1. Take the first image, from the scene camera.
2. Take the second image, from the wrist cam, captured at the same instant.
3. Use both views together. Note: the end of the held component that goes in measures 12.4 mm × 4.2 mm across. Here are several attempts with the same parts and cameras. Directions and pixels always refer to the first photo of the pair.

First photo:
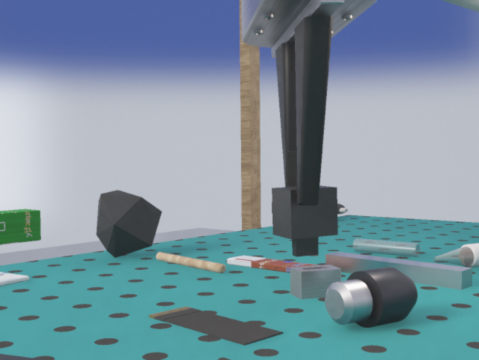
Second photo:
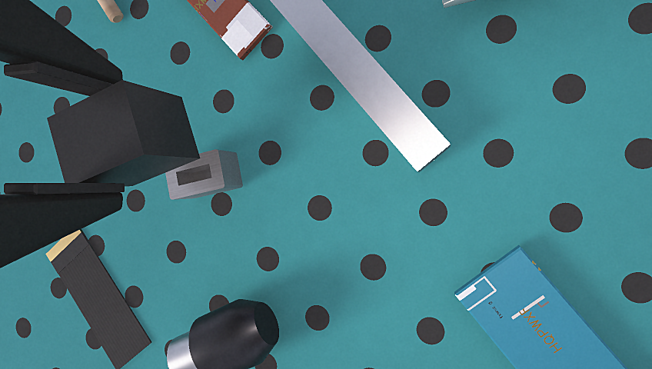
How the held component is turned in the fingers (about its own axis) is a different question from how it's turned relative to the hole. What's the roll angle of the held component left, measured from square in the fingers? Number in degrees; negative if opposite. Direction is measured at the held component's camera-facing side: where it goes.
-18.5

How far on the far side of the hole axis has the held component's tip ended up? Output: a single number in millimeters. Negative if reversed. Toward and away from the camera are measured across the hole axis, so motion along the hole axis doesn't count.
8.8

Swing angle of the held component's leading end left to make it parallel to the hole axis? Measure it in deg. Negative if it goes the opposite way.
0.9

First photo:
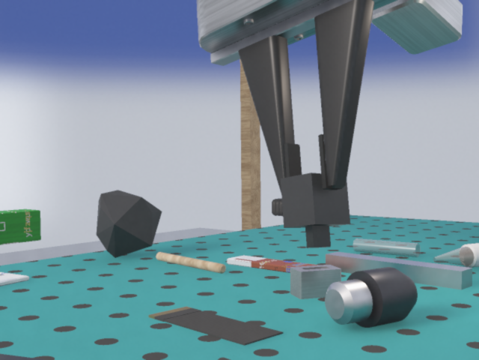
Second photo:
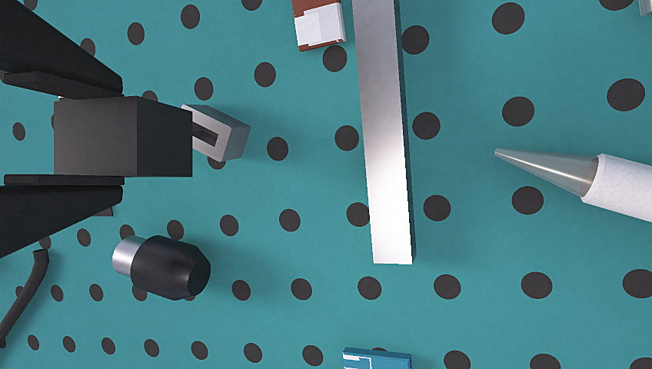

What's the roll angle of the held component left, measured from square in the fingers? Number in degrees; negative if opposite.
0.0

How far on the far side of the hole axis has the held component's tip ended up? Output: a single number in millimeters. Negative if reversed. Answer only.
-4.7

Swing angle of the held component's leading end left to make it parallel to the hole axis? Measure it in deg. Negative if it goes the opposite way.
4.0
